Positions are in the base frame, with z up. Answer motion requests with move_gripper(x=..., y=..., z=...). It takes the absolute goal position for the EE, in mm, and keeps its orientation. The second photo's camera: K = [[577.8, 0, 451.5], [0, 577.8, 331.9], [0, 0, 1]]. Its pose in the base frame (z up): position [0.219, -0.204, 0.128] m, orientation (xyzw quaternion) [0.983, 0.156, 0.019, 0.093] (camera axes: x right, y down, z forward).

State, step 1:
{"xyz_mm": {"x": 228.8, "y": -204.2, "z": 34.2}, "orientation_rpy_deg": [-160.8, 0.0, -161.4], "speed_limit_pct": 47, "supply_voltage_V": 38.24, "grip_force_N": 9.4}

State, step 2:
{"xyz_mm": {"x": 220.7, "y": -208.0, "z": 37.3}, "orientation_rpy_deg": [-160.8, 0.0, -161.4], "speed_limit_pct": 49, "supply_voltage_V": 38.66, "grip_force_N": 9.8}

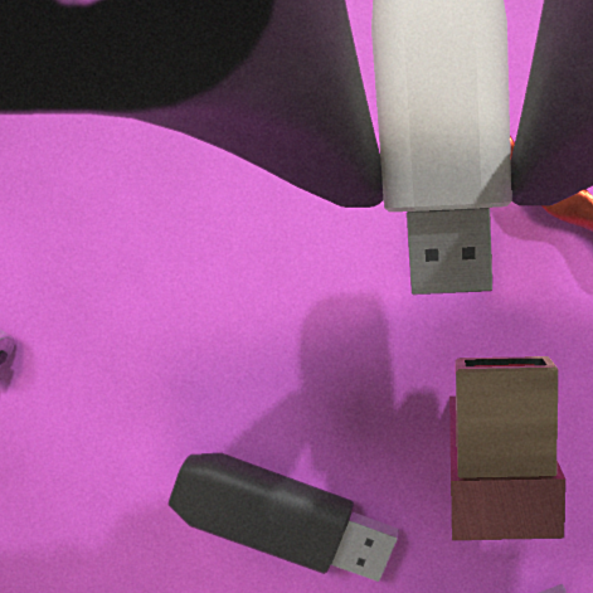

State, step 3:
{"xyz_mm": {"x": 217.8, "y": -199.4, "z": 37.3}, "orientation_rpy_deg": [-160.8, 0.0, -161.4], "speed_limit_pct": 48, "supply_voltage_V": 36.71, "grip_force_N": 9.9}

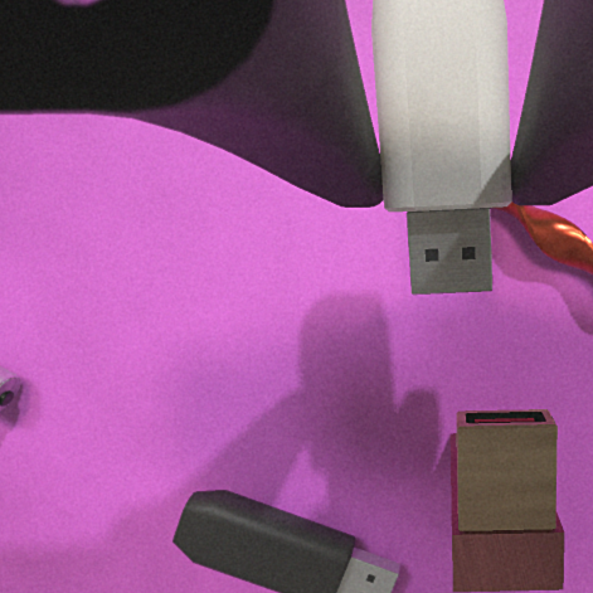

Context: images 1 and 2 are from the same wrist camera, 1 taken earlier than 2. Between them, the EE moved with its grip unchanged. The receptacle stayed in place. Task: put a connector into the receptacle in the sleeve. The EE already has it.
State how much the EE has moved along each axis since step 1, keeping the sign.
{"x": -11.0, "y": 4.8, "z": 3.1}
